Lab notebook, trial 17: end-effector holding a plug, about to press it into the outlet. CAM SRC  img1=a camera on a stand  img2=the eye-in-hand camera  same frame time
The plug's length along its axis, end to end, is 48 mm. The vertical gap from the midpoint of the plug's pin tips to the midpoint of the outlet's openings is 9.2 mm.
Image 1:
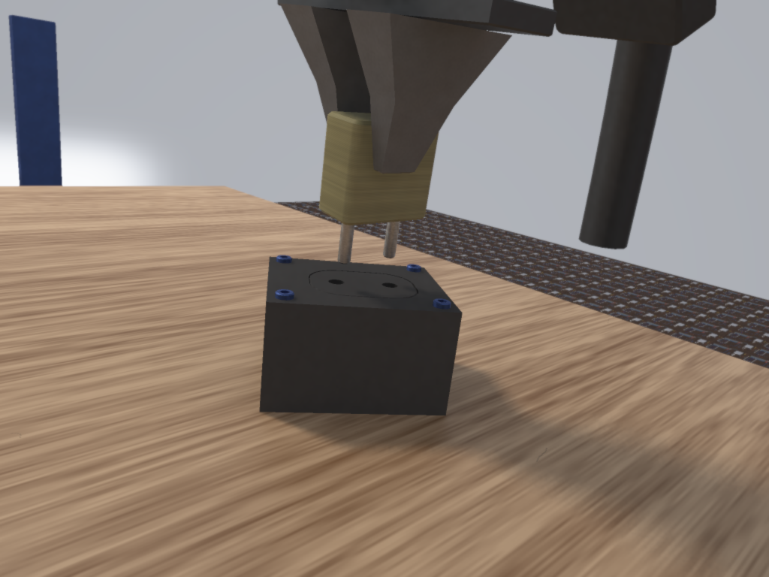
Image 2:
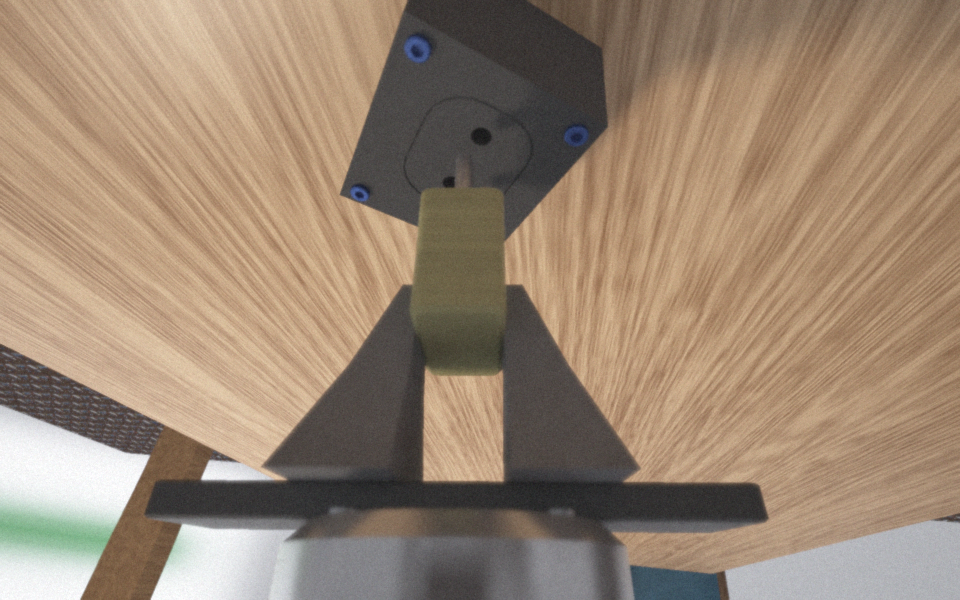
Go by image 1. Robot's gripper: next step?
Tilt the plug's rear end 6° farther from the camera, pivoting on its tip. Twist it 28° clockwise, as seen from its rear end. Shift the plug 1.4 mm farther from the camera. Then slide it straight in.
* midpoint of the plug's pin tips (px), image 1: x=366, y=259
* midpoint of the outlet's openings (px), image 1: x=363, y=283
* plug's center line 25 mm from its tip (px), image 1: x=376, y=188
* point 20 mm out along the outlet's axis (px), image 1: x=369, y=227
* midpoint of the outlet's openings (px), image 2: x=465, y=161
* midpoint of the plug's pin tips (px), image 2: x=466, y=186
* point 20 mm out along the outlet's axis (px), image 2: x=456, y=214
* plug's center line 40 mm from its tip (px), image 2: x=462, y=317
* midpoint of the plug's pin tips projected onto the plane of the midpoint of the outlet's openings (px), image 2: x=470, y=163
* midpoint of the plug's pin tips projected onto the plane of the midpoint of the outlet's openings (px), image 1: x=364, y=284
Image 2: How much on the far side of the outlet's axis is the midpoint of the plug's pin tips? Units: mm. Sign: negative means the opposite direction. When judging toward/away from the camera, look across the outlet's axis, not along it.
0.3
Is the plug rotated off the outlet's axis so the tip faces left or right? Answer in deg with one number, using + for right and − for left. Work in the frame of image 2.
-6
